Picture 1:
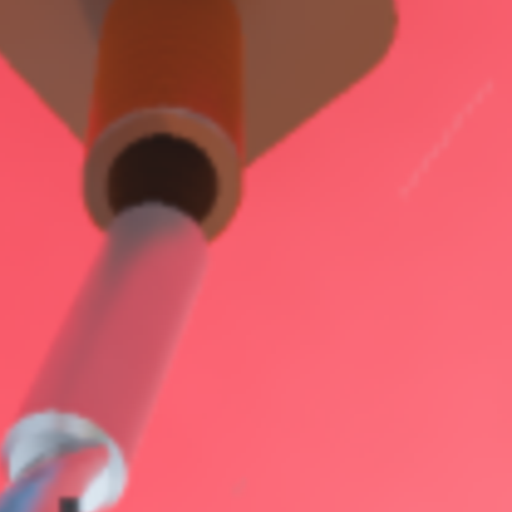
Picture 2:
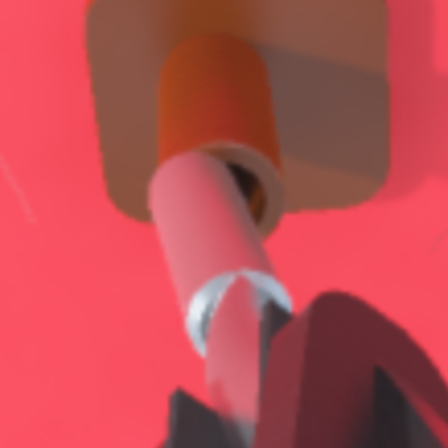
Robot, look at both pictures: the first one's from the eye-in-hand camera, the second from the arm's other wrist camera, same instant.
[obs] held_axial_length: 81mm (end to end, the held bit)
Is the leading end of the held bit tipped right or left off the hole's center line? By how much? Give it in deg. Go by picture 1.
10° right

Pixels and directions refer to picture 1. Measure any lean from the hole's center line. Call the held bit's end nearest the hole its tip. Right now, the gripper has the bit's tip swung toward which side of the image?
Right

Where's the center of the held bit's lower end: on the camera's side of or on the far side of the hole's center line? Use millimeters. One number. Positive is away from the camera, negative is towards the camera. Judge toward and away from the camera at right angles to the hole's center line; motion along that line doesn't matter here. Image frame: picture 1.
4.6

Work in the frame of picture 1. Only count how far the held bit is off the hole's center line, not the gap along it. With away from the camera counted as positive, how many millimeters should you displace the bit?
-4.6 mm
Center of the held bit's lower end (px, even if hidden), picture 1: [157, 250]
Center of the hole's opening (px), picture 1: [161, 187]
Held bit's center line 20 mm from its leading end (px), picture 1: [107, 363]
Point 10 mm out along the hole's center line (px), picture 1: [158, 240]
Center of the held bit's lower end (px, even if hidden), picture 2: [191, 192]
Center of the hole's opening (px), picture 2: [222, 202]
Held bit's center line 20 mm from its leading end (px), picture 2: [216, 257]
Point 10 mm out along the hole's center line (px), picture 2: [225, 244]
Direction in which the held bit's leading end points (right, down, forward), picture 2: [-0.18, -0.48, 0.86]
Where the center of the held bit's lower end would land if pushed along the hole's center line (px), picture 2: [191, 179]
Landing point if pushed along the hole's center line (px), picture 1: [158, 233]

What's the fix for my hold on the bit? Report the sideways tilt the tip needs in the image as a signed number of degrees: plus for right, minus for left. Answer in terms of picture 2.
7°
